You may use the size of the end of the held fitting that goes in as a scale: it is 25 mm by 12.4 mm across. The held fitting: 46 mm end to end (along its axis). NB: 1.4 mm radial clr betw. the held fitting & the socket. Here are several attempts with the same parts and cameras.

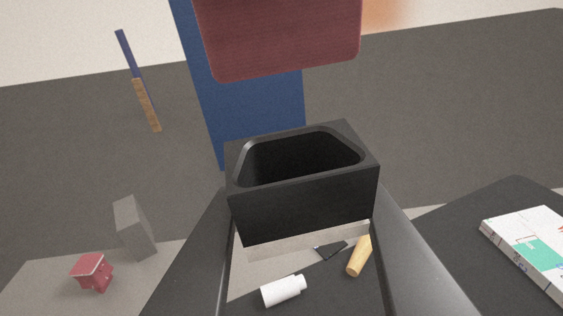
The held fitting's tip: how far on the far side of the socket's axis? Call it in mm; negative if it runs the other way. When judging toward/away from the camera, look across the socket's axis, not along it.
-0.1
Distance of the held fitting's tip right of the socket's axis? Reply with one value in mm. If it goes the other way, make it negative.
-0.4

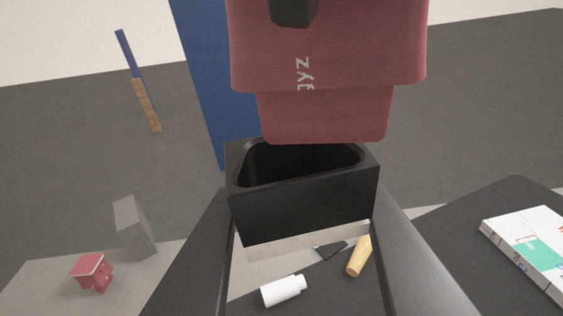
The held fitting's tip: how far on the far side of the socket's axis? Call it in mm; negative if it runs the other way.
+1.7
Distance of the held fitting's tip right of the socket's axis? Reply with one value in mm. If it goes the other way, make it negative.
+6.8

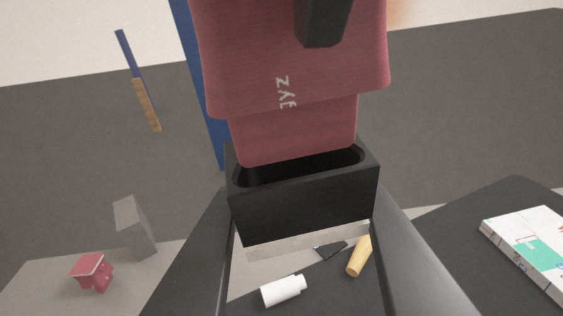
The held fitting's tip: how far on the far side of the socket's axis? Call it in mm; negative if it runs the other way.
0.0
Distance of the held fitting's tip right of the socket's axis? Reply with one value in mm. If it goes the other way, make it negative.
0.0
